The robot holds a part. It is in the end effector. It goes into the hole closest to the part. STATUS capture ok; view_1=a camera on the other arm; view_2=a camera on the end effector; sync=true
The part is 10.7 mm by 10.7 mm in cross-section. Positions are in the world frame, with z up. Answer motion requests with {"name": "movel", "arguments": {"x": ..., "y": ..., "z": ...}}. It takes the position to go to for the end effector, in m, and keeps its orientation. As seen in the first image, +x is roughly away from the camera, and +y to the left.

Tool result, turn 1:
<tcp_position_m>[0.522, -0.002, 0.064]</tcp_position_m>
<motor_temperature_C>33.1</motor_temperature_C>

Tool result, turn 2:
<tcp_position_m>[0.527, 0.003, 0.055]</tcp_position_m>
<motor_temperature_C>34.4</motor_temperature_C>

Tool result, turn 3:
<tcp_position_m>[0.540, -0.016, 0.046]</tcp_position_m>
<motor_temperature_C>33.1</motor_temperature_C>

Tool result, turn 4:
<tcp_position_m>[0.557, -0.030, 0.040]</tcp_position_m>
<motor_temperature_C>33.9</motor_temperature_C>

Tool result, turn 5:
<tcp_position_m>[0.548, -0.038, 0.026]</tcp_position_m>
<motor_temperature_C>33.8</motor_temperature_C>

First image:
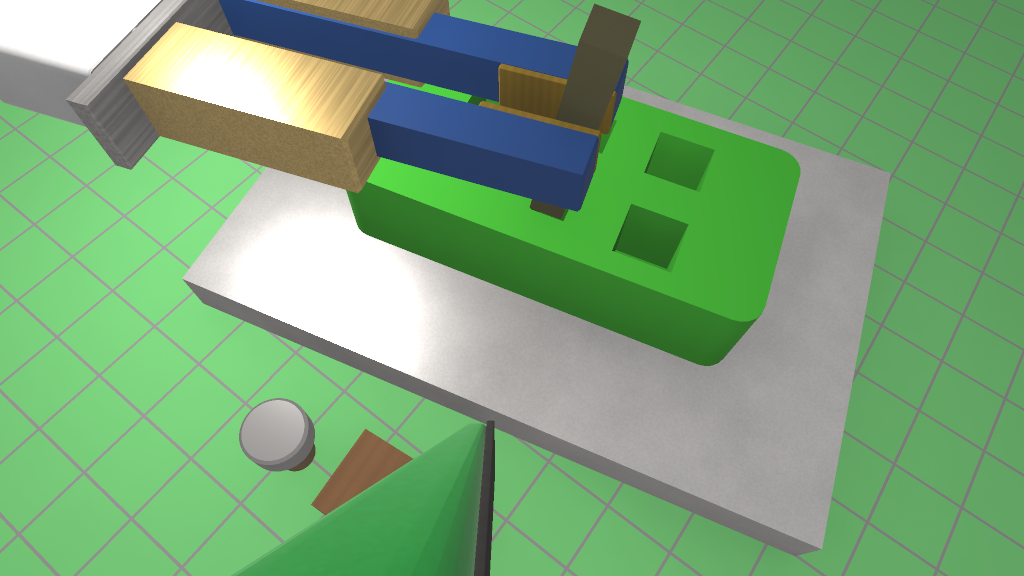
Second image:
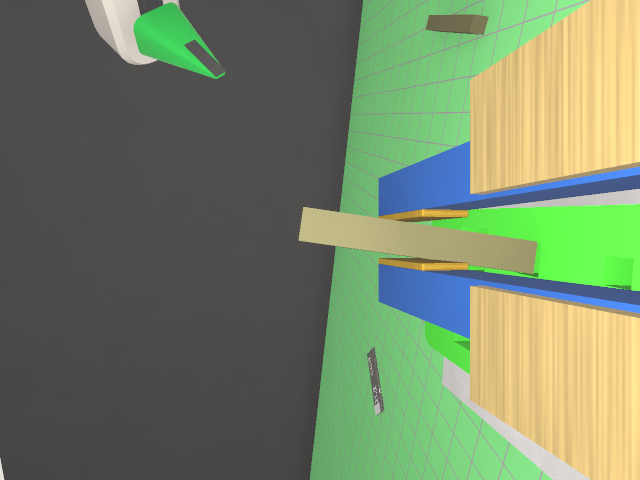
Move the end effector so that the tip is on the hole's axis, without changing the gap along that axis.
{"name": "movel", "arguments": {"x": 0.548, "y": -0.039, "z": 0.026}}
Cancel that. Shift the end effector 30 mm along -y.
{"name": "movel", "arguments": {"x": 0.548, "y": -0.068, "z": 0.026}}
